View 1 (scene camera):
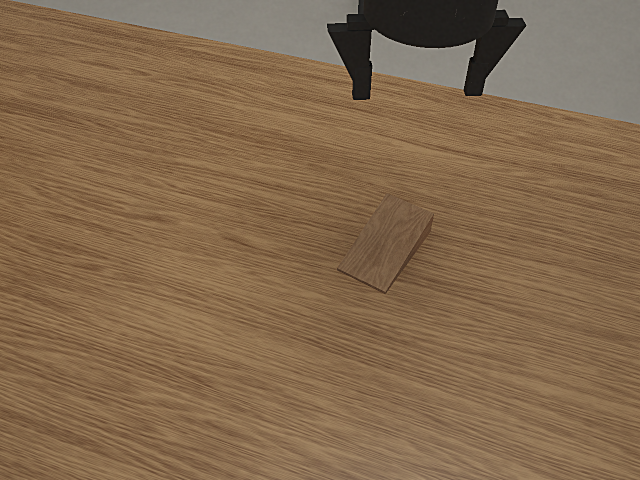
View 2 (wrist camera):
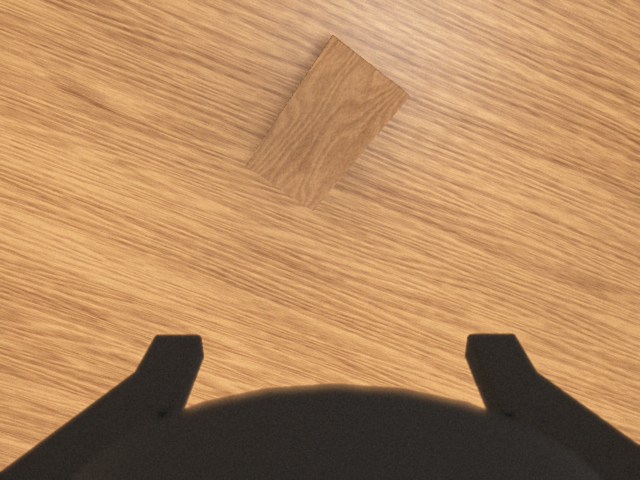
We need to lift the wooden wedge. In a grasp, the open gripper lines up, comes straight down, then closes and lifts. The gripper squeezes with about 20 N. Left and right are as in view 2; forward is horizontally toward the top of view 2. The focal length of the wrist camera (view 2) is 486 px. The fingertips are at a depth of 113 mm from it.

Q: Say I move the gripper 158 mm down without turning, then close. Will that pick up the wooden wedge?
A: No.
